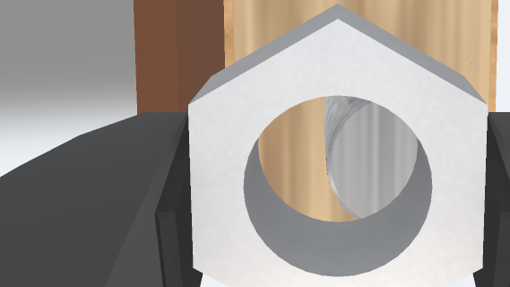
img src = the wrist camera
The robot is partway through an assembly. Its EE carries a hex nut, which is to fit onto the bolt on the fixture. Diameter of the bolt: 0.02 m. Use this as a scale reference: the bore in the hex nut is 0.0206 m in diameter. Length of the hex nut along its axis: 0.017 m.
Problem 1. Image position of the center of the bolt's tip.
[399, 163]

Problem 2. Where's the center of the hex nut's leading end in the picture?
[337, 146]

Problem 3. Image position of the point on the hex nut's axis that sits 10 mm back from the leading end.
[337, 168]

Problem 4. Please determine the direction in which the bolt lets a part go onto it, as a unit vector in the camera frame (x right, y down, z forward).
[-0.02, -0.14, 0.99]

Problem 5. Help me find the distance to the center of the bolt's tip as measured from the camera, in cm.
11.1 cm

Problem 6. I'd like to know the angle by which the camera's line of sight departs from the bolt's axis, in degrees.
16

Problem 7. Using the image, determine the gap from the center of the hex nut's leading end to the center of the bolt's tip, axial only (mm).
2.5

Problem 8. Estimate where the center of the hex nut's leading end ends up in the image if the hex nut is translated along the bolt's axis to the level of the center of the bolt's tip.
[337, 141]

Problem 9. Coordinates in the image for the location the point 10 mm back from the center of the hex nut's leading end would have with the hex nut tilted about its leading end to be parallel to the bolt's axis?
[339, 166]

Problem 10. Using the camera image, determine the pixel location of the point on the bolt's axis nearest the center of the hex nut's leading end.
[400, 168]

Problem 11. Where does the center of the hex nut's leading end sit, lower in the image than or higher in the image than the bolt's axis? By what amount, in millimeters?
3.0 mm higher

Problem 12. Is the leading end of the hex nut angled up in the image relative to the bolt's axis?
yes

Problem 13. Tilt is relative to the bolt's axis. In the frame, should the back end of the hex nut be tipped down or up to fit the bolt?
up
